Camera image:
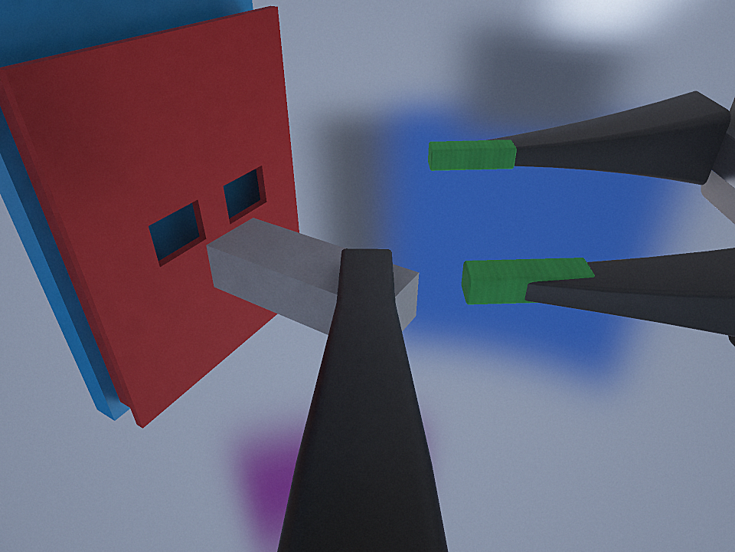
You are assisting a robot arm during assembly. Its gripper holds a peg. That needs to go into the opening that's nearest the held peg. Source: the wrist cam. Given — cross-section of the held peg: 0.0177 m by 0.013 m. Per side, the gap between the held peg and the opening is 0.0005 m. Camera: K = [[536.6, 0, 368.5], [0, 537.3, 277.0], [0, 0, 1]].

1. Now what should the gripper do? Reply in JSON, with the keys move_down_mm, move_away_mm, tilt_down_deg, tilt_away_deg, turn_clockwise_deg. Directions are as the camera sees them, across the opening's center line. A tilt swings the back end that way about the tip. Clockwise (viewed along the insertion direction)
{"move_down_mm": 0.5, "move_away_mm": 3.9, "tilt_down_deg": 0, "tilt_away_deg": 0, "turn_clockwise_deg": -2}
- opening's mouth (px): (179, 232)
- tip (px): (233, 251)
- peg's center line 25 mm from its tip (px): (307, 279)
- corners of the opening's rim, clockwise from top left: (148, 226), (197, 199), (206, 238), (159, 267)
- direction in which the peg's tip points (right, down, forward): [-0.85, -0.30, 0.43]
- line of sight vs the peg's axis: 50°
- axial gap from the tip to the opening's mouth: 25.2 mm
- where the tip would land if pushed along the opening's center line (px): (170, 227)
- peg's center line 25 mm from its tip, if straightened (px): (307, 279)
